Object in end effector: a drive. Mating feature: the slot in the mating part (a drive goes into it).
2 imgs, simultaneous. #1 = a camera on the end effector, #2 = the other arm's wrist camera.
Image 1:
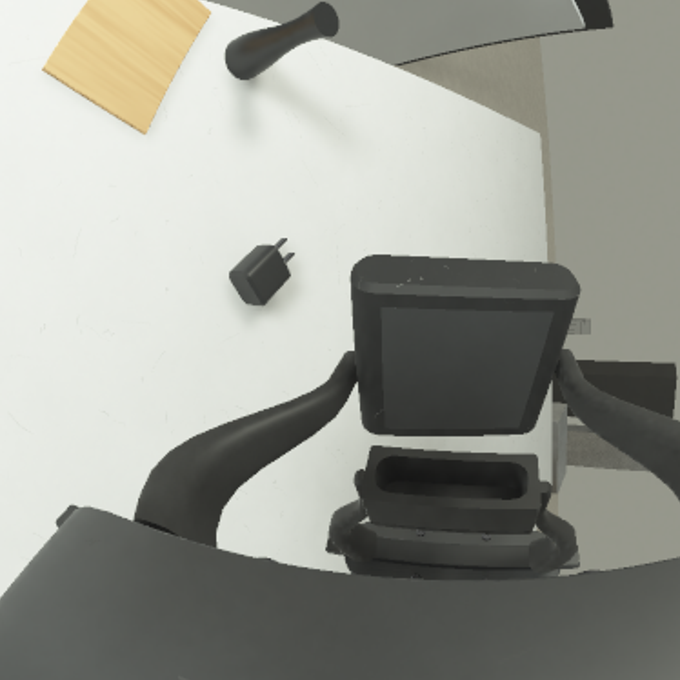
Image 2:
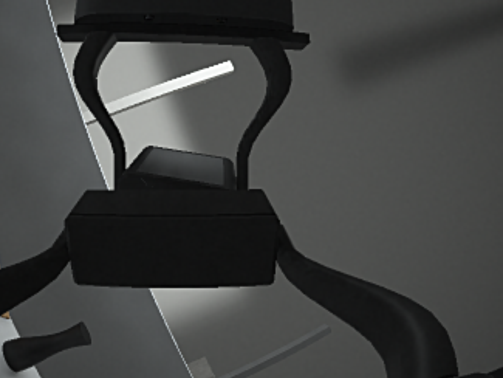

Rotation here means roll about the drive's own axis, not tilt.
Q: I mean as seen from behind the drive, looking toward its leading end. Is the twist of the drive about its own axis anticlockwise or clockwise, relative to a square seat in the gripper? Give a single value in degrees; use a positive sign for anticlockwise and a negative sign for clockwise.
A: 6.2
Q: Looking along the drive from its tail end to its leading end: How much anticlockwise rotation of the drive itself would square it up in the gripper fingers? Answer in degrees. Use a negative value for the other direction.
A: -6.2
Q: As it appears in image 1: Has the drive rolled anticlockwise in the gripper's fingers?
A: yes
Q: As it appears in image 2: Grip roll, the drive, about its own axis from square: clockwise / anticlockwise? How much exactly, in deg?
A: 6.2° clockwise
